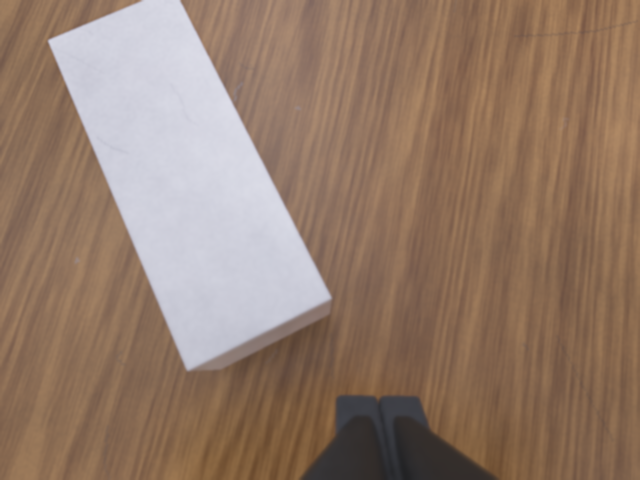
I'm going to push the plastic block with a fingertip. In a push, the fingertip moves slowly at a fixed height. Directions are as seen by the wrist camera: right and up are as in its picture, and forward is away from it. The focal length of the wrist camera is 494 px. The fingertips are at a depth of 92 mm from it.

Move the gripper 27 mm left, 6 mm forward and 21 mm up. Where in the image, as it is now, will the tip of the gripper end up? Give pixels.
(236, 302)

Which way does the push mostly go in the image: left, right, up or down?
left

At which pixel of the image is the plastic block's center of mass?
(197, 185)

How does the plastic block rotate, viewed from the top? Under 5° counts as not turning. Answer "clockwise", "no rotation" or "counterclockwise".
clockwise
